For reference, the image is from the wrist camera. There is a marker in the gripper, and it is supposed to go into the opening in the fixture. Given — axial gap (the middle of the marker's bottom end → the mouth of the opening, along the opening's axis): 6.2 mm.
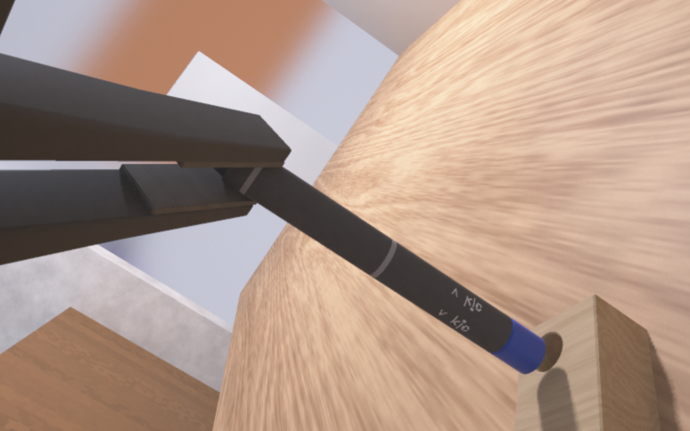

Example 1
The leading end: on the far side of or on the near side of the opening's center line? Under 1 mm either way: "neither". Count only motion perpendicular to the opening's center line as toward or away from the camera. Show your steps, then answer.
Leading end at (533, 356), opening at (546, 351)
Gap along the axis ≈ 6.2 mm
Pushed straight in, it lands at (548, 366)
Its miss has a component of 9.3 px to the near side
Scale that way ≈ 1.94 px/mm
Offset = 9.3 / 1.94 = 4.8 mm
Final answer: Near side
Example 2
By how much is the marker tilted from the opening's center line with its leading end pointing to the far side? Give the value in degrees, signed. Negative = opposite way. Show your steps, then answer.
If it were straight, the marker would be seen about 57° from end-on
It's seen about 57° from end-on
Its back end leans 57 - 57 = 0°
Final answer: 0
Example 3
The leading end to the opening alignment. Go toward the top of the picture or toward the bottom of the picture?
Up
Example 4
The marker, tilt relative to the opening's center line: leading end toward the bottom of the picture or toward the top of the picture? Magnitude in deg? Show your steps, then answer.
Leading end at (533, 356)
50 mm back along its center line: (403, 272)
If it were straight, that would be at (403, 272)
The difference has a component of 0.0 px toward the top of the picture
At about 3.39 px/mm, that's 0.0 / 3.39 = 0.0 mm
Its back end leans asin(0.0 / 50) = 0° that way
Final answer: 0°
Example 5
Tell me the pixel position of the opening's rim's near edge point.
(557, 358)
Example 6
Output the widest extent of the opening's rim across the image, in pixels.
42
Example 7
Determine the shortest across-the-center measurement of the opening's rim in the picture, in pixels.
25
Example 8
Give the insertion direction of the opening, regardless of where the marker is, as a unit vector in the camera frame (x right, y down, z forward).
[0.82, 0.56, 0.15]
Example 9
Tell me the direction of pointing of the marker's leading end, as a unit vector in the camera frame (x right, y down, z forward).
[0.82, 0.56, 0.15]
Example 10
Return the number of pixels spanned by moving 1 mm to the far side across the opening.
1.9
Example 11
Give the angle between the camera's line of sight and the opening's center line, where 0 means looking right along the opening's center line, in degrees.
56
